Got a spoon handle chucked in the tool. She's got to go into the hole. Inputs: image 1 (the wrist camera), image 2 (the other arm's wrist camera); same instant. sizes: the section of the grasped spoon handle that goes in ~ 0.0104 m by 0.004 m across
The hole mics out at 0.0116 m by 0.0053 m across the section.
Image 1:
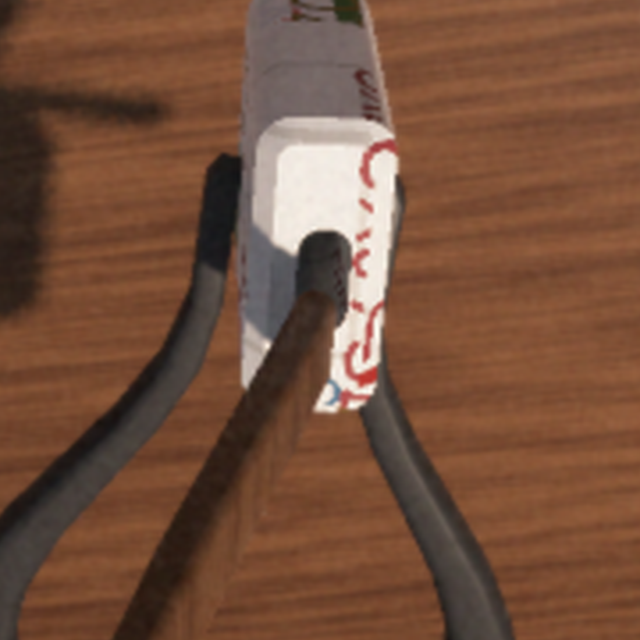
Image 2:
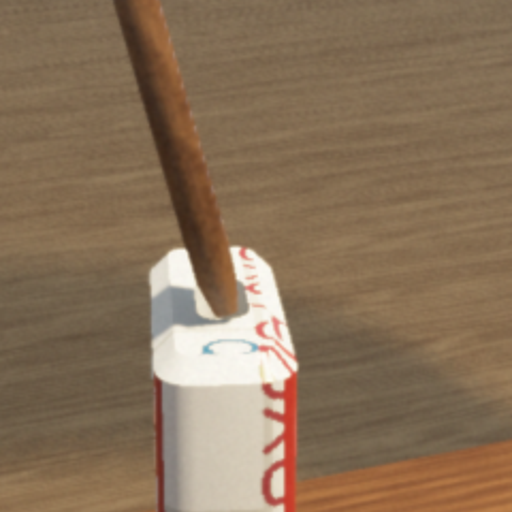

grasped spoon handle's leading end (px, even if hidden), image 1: (321, 324)
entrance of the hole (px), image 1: (322, 281)
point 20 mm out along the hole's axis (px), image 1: (335, 387)
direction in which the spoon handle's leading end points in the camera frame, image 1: [0.36, -0.32, 0.88]
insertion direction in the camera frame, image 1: [0.11, -0.43, 0.90]
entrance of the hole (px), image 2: (221, 297)
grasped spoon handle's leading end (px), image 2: (225, 306)
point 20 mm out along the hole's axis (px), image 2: (219, 106)
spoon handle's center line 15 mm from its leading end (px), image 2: (183, 162)
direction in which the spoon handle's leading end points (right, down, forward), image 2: [0.27, 0.95, 0.17]
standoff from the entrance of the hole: 1 mm
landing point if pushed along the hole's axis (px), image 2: (225, 313)
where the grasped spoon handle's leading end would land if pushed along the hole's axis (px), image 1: (320, 320)
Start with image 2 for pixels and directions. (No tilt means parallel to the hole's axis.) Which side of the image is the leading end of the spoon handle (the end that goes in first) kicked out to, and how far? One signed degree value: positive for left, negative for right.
-15°
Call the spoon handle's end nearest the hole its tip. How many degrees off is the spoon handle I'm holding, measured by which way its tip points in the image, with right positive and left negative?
15°
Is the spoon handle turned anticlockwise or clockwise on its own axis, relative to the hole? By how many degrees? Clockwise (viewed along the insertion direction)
0°
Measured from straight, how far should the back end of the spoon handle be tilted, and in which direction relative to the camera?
4°, toward the camera
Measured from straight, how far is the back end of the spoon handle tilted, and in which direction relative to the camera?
4°, away from the camera
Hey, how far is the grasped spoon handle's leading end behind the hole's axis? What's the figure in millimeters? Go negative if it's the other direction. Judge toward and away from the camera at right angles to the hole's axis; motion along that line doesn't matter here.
-4
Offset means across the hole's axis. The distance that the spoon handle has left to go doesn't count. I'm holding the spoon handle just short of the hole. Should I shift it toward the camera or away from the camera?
I should shift it away from the camera.
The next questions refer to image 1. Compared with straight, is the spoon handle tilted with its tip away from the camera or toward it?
It's tilted with its tip away from the camera.
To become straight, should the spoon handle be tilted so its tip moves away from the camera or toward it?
It should be tilted so its tip moves toward the camera.
